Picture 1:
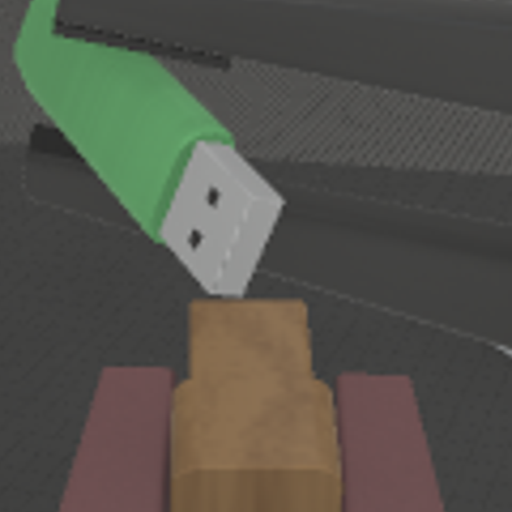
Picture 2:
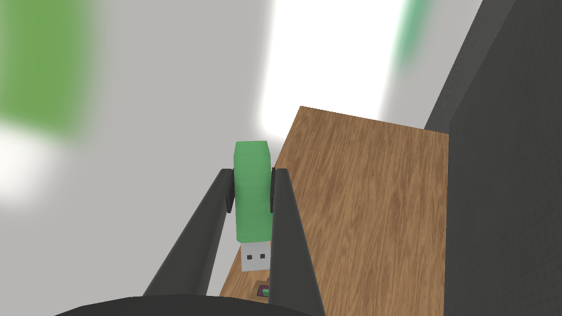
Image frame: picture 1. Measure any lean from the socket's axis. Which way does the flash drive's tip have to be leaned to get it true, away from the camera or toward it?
Toward

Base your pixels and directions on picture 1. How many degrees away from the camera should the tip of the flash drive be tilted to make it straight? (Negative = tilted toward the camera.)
-4°

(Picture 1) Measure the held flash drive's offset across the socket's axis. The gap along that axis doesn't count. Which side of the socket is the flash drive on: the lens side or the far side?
the lens side

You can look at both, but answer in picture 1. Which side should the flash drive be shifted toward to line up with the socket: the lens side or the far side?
the far side

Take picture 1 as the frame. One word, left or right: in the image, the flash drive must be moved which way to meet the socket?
left

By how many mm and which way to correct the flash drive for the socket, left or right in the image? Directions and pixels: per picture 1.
0.7 mm left

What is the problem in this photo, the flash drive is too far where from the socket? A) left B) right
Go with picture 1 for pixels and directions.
B

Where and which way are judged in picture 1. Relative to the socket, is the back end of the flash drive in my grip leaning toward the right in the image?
No

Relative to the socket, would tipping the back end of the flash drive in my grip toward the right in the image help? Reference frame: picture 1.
Yes
